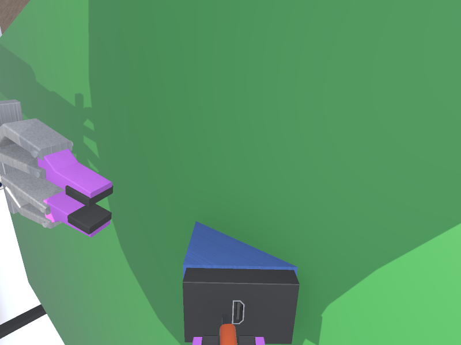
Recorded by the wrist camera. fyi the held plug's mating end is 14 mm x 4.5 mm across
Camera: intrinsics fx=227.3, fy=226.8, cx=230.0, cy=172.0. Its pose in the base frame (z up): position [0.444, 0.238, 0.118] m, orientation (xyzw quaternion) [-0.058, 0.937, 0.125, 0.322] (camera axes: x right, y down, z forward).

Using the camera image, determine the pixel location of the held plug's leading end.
(226, 326)
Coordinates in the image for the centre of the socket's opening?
(238, 312)
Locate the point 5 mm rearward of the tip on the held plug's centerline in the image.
(227, 334)
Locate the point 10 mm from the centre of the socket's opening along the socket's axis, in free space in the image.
(239, 330)
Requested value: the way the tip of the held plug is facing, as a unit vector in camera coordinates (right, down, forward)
[-0.07, -0.15, 0.99]
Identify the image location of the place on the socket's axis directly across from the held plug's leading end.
(238, 326)
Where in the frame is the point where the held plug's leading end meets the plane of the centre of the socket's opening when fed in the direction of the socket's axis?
(226, 311)
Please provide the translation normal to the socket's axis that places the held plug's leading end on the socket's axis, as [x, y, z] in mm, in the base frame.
[-4.8, 0.3, -3.8]
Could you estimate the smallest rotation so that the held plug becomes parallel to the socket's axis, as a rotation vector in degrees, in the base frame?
[-6, 4, -4]
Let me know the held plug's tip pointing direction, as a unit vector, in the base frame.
[0.66, 0.12, -0.74]
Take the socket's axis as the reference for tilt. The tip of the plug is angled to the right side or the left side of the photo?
It is angled to the left side.
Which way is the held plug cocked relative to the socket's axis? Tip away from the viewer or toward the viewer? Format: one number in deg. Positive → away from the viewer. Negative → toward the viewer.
7
